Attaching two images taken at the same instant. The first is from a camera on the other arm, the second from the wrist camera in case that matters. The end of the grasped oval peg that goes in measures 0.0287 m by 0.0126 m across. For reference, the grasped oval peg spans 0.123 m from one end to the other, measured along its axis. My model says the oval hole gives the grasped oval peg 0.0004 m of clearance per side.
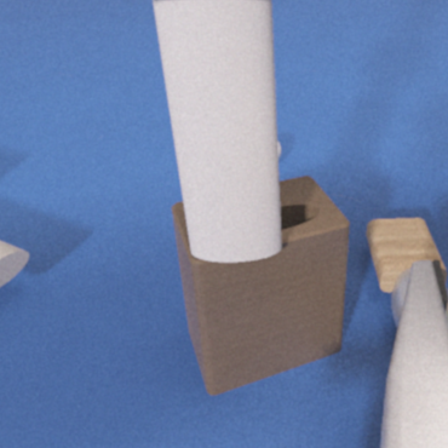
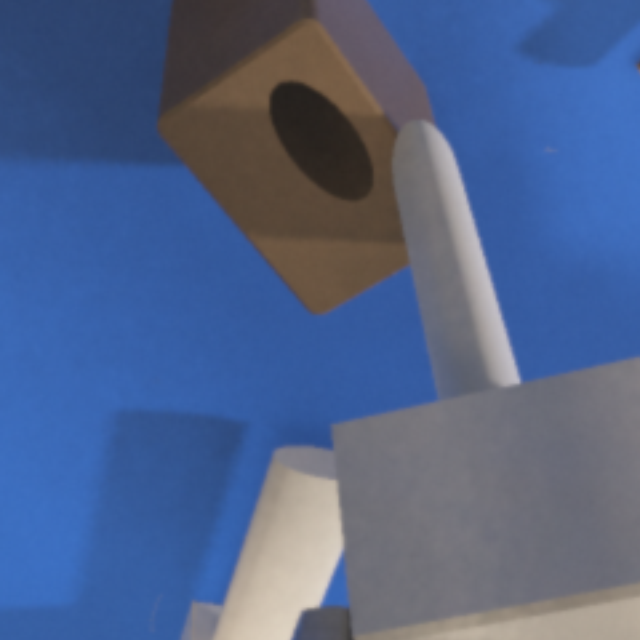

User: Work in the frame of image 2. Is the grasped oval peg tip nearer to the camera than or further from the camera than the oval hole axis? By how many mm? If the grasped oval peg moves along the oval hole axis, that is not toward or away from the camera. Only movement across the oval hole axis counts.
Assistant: further, 13 mm

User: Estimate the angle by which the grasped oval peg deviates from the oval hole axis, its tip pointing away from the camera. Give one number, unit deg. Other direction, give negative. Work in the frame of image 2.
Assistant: -1

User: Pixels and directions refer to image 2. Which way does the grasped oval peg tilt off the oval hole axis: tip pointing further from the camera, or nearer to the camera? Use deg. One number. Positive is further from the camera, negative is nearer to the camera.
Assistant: -1

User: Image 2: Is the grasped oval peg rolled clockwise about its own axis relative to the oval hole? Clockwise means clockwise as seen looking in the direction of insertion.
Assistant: yes

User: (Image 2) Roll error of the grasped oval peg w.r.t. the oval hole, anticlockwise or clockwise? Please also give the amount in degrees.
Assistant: clockwise, 20 degrees

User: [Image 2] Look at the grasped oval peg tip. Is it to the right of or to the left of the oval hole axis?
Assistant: right

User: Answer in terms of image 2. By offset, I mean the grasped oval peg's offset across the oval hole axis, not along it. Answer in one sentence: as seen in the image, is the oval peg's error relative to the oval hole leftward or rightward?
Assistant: Its error is rightward.

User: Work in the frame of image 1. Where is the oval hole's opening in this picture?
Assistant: [280, 217]

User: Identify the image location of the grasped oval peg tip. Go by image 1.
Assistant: [236, 249]

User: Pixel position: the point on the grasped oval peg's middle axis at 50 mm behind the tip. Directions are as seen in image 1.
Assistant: [222, 103]

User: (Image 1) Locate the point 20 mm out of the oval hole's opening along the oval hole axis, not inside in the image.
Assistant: [279, 168]

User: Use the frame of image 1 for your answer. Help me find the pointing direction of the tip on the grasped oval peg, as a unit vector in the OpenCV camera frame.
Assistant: [0.00, 0.86, 0.51]

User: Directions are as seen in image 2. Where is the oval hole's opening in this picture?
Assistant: [322, 142]

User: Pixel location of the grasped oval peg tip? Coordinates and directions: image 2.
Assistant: [427, 185]

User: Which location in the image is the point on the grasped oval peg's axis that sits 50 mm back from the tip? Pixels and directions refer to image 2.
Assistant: [466, 341]

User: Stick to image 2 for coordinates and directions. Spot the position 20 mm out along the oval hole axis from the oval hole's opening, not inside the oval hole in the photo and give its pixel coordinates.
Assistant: [328, 195]

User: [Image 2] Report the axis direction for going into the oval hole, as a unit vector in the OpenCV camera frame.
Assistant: [0.01, -0.62, 0.78]

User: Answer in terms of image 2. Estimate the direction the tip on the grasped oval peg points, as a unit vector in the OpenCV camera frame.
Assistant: [0.00, -0.64, 0.77]

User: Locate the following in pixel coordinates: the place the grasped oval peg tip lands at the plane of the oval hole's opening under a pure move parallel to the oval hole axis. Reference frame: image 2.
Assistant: [427, 183]

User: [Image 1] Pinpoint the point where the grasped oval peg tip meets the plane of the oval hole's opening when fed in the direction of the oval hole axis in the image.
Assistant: [236, 250]

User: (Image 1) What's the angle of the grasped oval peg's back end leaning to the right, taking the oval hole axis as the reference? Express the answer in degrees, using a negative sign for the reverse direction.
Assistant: -1

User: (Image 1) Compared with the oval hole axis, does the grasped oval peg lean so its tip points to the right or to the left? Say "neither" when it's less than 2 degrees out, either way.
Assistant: neither
